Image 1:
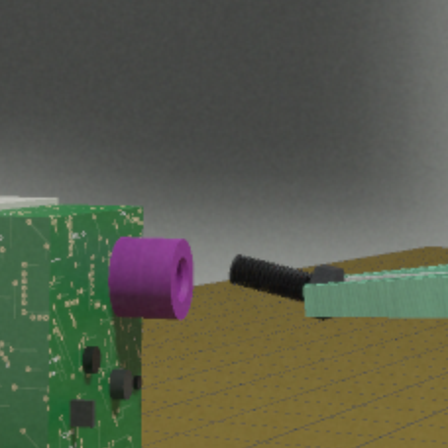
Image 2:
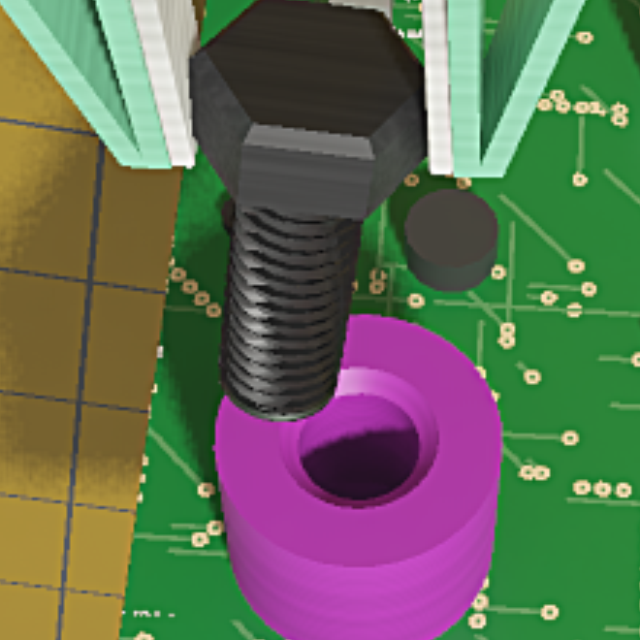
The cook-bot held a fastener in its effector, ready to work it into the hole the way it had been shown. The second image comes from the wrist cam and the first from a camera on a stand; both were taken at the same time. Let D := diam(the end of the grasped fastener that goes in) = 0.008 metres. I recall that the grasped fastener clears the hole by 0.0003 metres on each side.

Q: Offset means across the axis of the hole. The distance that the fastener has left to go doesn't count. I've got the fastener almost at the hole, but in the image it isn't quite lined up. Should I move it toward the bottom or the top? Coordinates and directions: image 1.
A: bottom

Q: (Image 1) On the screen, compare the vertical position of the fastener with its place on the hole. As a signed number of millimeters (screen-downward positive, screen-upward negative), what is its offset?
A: -3.1 mm

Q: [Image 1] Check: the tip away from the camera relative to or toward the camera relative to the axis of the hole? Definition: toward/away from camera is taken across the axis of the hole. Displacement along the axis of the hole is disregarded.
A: Away

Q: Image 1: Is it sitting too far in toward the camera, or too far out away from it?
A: Too far out away from it

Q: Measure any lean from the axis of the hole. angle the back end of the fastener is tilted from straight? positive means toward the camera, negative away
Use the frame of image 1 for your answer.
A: +5°

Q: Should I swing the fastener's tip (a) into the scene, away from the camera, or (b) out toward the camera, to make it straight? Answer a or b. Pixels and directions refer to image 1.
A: b

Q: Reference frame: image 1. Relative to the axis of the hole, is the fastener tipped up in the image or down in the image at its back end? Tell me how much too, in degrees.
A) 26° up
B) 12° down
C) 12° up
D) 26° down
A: B

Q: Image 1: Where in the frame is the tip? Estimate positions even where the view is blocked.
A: (235, 268)

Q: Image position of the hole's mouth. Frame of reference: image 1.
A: (182, 279)

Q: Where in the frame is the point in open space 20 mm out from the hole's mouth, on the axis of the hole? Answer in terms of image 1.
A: (260, 282)

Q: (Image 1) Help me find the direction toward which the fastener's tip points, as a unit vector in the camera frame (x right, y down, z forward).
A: [-0.89, -0.21, 0.41]

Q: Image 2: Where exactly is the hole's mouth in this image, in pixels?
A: (358, 437)

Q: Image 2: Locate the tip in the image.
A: (278, 379)

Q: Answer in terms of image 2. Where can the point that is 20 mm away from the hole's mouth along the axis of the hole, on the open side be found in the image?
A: (355, 284)

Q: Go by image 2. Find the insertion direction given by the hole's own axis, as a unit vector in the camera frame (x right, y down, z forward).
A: [-0.05, 0.47, 0.88]

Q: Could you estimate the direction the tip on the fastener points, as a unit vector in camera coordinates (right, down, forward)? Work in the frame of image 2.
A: [-0.16, 0.63, 0.76]

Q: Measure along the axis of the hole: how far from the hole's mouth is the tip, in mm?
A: 12.2 mm

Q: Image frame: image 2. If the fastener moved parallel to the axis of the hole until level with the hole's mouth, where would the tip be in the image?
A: (285, 466)

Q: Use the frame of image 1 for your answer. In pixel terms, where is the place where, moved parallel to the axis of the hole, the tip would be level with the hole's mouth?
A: (188, 267)
